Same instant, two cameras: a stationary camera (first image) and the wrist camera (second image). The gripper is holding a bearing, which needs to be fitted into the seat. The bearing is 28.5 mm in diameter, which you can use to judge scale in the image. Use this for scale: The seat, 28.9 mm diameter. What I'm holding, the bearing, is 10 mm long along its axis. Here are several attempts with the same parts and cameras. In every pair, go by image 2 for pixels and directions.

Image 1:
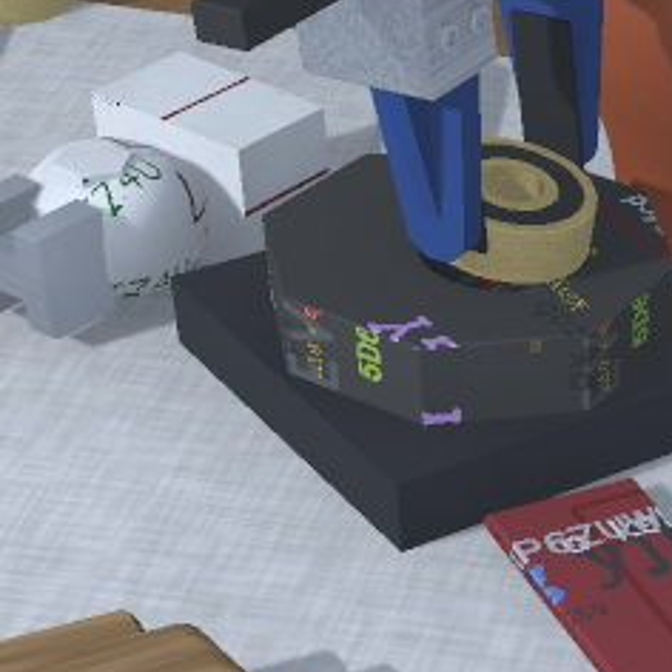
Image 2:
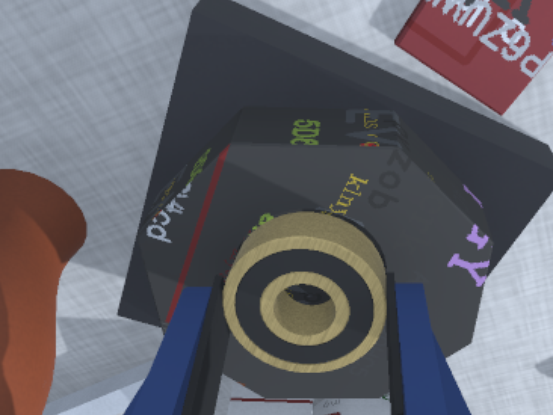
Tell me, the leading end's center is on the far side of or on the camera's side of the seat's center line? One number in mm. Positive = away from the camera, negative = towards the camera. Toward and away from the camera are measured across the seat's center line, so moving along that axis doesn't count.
0

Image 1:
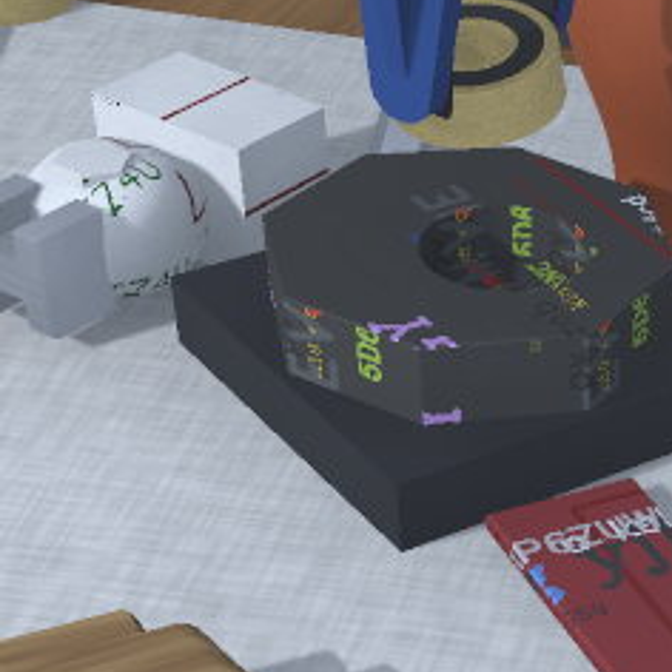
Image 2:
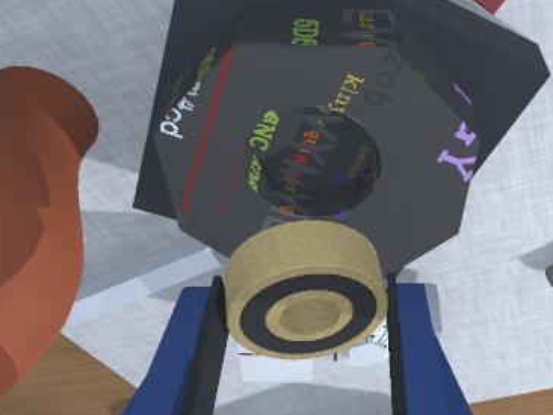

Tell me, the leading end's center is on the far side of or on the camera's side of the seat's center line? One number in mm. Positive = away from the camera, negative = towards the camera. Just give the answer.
5

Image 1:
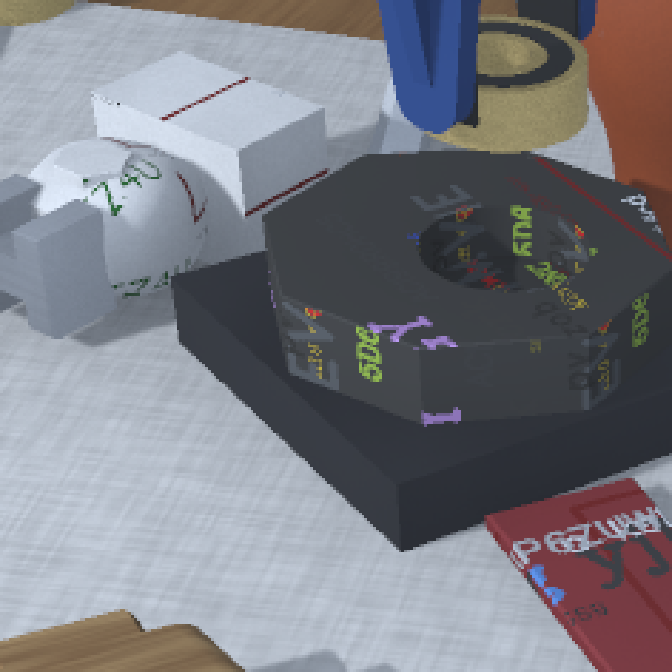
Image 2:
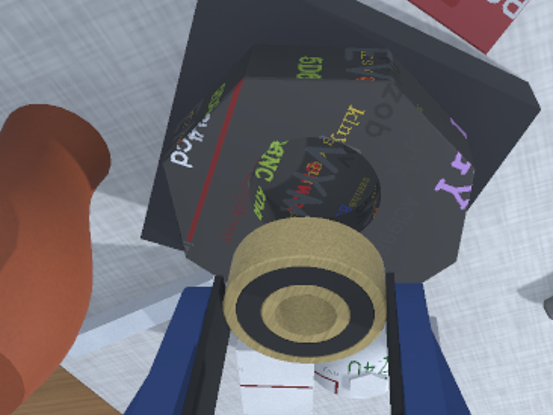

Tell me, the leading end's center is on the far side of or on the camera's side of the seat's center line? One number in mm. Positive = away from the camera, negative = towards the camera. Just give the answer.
0

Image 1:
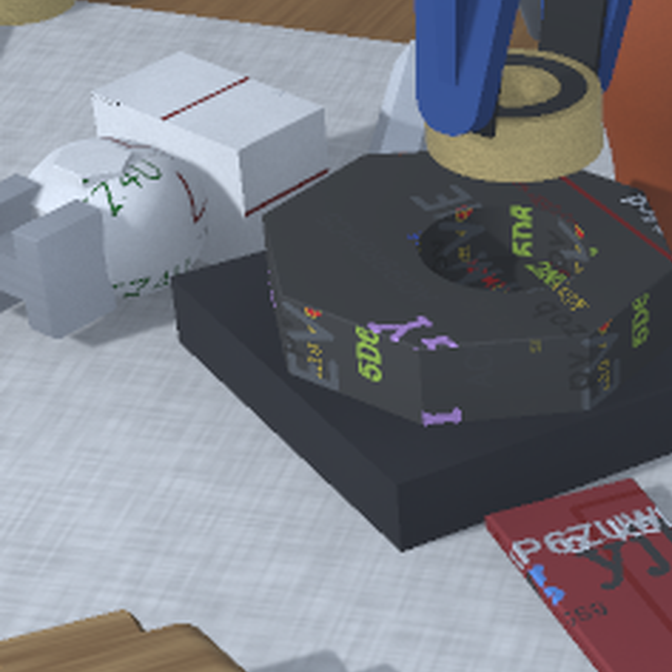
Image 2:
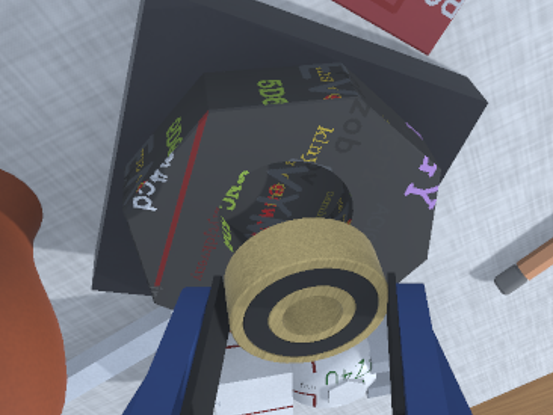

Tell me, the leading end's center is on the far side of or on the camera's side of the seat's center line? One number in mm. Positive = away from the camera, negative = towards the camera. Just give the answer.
-3
